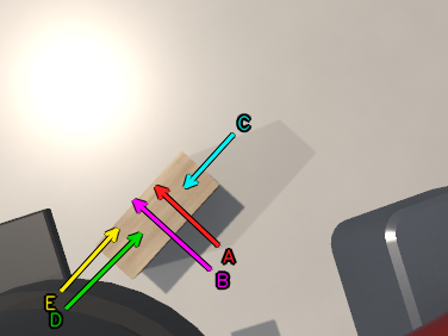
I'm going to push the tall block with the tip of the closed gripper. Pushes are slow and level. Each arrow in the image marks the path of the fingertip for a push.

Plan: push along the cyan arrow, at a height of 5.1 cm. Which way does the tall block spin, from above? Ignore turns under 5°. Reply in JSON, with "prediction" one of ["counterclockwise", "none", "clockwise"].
{"prediction": "none"}
